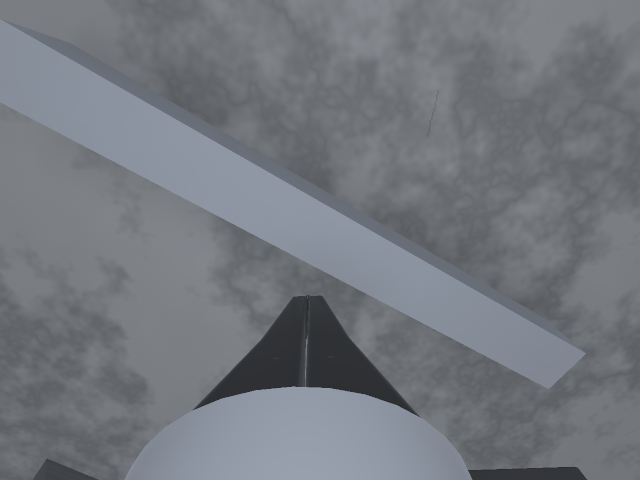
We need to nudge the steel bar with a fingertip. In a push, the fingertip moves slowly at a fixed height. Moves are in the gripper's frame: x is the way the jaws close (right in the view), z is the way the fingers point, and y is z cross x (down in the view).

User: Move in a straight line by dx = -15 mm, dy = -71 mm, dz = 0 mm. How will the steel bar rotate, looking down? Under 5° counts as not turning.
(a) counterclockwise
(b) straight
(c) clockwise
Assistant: c
